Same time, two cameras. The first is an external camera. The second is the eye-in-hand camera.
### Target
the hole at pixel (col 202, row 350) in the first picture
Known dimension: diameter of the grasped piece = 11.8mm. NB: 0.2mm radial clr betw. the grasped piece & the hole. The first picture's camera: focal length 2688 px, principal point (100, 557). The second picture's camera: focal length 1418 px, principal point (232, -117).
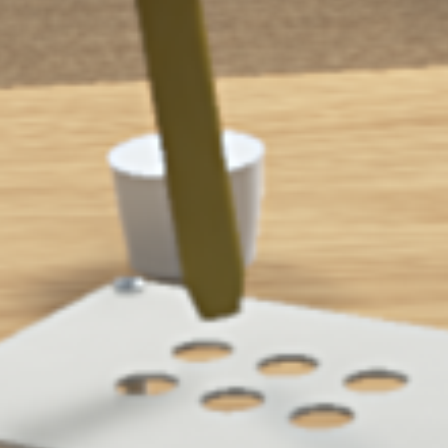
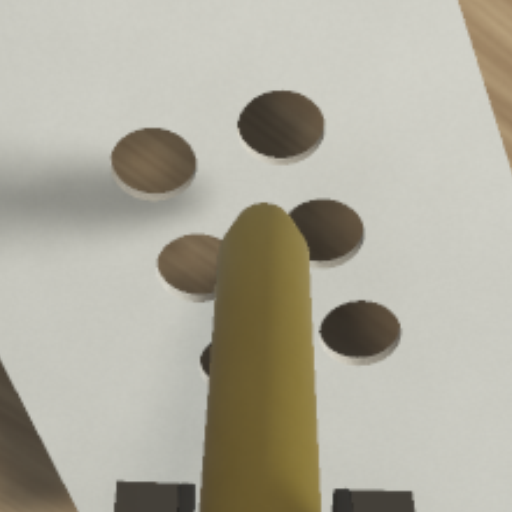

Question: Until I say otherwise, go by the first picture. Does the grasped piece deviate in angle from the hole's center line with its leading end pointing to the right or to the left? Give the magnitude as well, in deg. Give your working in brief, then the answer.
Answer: Leading end at (220, 315)
50 mm back along its center line: (175, 44)
If it were straight, that would be at (205, 46)
The difference has a component of 29.8 px to the left
At about 5.67 px/mm, that's 29.8 / 5.67 = 5.3 mm
Its rear end leans asin(5.3 / 50) = 6° that way, so its leading end points to the right
Answer: Right, 6°

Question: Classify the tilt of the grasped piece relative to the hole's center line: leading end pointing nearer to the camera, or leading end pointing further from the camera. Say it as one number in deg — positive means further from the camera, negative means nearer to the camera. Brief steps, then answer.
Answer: If it were straight, the grasped piece would be seen about 70° from end-on
It's seen about 76° from end-on
Its rear end leans 76 - 70 = 6° further from the camera, so its leading end points nearer to the camera
Answer: -6

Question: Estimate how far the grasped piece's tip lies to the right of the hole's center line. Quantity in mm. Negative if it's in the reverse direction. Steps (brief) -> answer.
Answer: Leading end at (220, 315), hole at (202, 350)
Gap along the axis ≈ 10.1 mm
Pushed straight in, it lands at (223, 366)
Its miss has a component of 20.1 px to the right
Scale that way ≈ 5.37 px/mm
Offset = 20.1 / 5.37 = 3.7 mm
Answer: +3.7

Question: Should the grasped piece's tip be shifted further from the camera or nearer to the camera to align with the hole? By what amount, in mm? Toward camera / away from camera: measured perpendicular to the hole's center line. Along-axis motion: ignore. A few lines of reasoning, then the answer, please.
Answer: The first picture: leading end at (220, 315), hole at (202, 350)
The second picture: leading end at (264, 230), hole at (281, 128)
Let g be the gap along the axis, d the offset away from the first picture's camera, and s the offset to the right in the first picture
s ≈ 3.7 mm
In the first picture it looks 6.3 mm out along the axis: 0.94 g + 0.35 d = 6.3
In the second picture it looks 13.3 mm out along the axis: 0.54 g - 0.64 d + 0.54 s = 13.3
Solving: g = 10.1 mm, d = -9.1 mm
Answer: Further, 9.1 mm
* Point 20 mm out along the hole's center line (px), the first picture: (196, 249)
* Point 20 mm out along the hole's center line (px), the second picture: (285, 216)
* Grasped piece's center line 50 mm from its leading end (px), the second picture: (260, 476)
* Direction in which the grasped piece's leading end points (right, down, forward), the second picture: [0.03, -0.25, 0.97]
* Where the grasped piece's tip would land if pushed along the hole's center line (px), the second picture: (262, 185)
